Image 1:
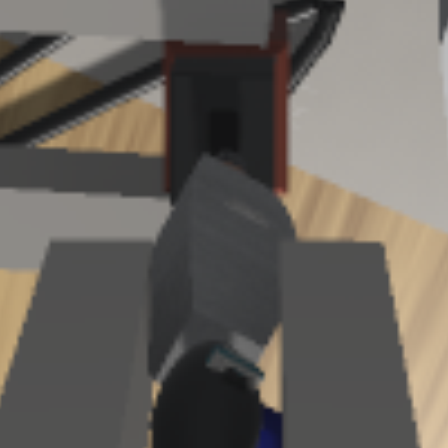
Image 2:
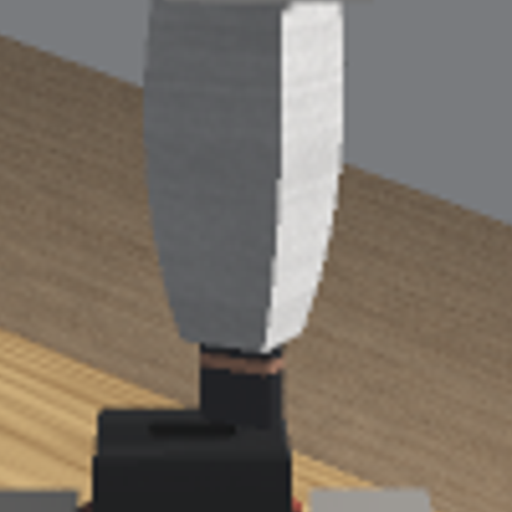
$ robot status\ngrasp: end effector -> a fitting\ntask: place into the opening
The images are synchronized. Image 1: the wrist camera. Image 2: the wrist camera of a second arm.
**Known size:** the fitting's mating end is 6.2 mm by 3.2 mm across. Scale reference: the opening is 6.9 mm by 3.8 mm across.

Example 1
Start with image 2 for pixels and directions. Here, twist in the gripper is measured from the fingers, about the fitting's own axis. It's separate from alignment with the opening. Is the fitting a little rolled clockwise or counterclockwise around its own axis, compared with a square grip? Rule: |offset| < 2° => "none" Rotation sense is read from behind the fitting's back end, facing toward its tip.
clockwise
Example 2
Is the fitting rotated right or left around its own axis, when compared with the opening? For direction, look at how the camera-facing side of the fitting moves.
left
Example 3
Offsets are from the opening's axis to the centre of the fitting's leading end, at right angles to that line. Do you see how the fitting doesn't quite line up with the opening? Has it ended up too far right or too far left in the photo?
It's ended up too far right.
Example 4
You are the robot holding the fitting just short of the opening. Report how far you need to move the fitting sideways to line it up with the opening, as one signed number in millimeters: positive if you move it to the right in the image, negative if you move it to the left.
-4 mm
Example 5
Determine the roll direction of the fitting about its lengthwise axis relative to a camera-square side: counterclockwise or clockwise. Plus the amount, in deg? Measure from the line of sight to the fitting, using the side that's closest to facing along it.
Unclear from this view: probably between 48.0° clockwise and 18.0° clockwise. A closer look or another angle would help.
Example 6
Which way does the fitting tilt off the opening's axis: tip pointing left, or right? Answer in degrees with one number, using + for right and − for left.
-0.9
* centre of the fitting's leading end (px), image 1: (222, 177)
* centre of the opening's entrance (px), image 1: (222, 140)
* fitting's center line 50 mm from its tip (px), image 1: (207, 400)
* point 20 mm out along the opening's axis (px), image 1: (214, 205)
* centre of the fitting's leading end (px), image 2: (241, 419)
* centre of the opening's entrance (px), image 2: (191, 429)
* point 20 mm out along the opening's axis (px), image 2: (191, 170)
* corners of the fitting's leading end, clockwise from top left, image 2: (196, 419), (214, 408), (286, 420), (268, 431)
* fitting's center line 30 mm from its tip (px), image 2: (246, 31)
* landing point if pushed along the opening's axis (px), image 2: (241, 428)
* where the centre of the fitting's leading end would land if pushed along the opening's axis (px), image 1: (222, 174)
